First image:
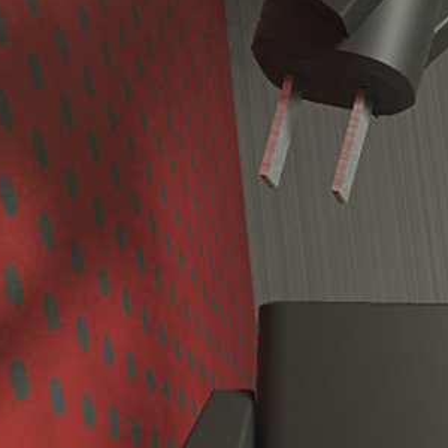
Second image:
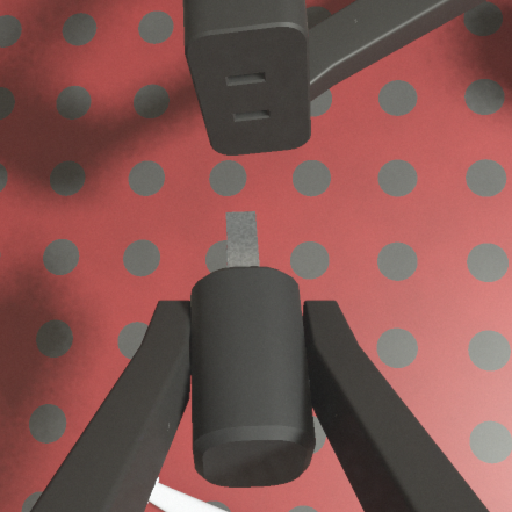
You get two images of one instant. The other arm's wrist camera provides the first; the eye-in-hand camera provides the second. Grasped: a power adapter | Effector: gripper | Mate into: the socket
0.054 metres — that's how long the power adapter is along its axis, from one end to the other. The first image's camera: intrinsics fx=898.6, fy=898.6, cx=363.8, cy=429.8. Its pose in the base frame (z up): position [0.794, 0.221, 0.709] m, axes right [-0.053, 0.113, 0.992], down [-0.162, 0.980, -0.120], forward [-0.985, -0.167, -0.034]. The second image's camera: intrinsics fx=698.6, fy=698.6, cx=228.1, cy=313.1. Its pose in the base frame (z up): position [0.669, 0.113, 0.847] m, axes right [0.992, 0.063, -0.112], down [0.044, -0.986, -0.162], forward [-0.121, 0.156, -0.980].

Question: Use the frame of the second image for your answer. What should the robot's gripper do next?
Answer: Swing the power adapter's rear end 14° to the far side, pivoting on its tip. Roll it 8° counterclockwise, as seen from its rear end. Move the power adapter 3.5 mm right and 17.6 mm to the near side. Then push it straight in.
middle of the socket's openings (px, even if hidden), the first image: (403,316)
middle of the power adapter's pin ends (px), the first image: (302,190)
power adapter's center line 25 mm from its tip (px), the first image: (341,47)
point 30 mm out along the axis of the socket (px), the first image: (407,132)
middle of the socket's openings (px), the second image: (248,98)
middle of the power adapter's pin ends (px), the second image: (240,231)
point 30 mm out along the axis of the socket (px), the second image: (257,231)
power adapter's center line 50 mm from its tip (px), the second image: (252,447)
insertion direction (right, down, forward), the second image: [-0.04, -0.95, 0.31]
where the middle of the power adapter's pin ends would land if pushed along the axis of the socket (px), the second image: (235,145)
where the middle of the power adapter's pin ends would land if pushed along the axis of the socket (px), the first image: (299,318)
